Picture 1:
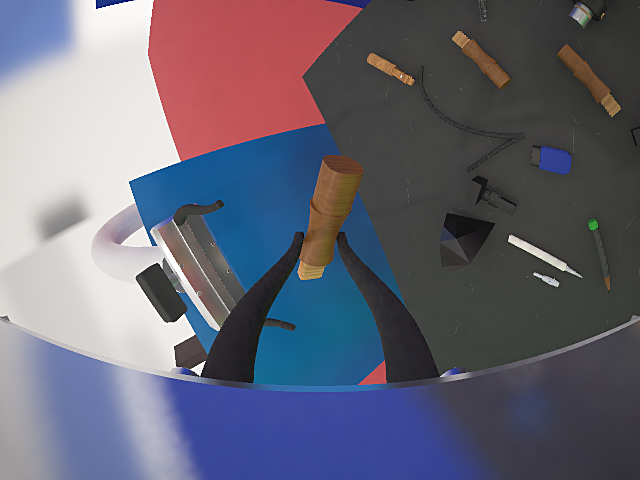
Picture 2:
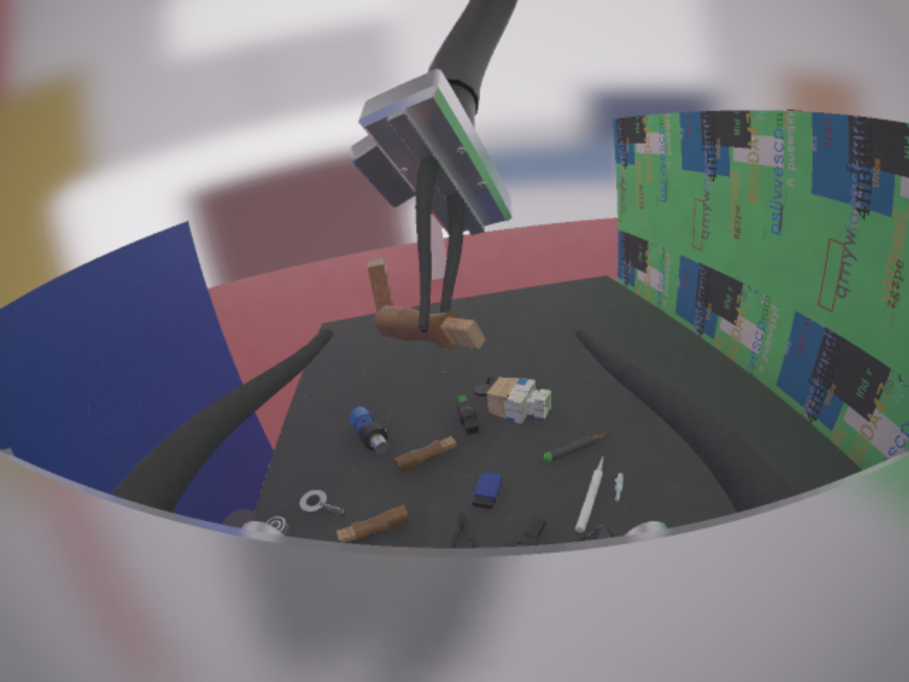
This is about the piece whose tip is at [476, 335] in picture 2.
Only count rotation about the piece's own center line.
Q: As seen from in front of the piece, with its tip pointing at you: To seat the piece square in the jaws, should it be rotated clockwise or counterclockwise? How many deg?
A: Counterclockwise, 20 degrees
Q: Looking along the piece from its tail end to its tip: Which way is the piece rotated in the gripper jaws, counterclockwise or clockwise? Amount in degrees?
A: Counterclockwise, 20 degrees
